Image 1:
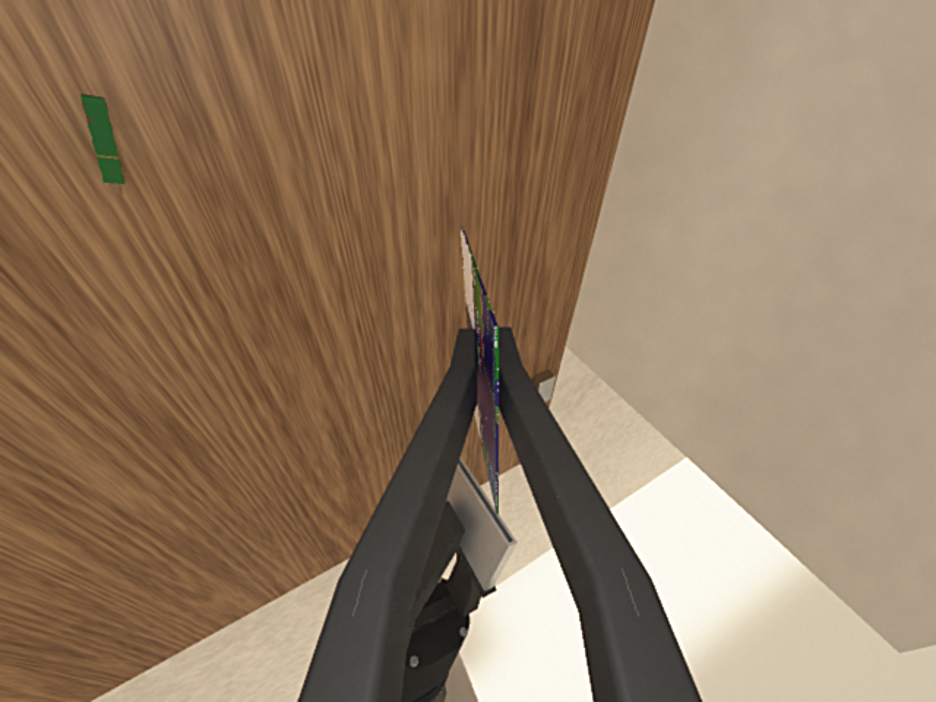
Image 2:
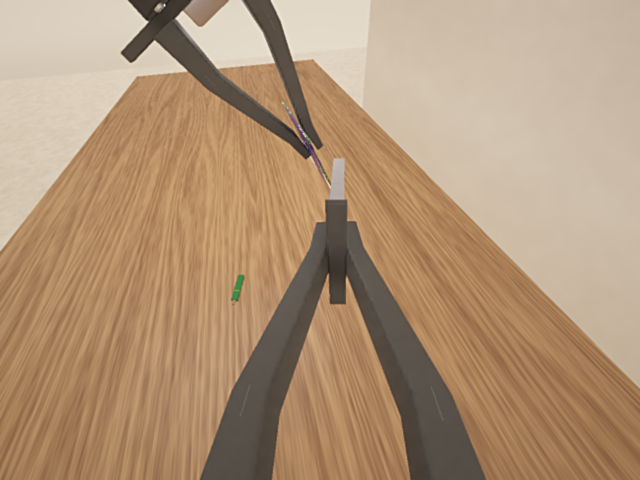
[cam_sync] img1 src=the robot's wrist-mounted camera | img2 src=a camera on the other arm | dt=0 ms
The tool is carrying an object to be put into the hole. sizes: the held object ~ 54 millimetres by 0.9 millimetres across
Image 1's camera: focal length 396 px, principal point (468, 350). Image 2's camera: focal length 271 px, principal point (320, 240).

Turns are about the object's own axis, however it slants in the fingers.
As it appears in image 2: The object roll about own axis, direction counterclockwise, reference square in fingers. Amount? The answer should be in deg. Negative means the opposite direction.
-10
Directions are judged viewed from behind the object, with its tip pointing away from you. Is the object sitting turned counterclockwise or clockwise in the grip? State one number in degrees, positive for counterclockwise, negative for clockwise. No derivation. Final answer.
10
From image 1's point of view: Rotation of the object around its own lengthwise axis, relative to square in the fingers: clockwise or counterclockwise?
Counterclockwise
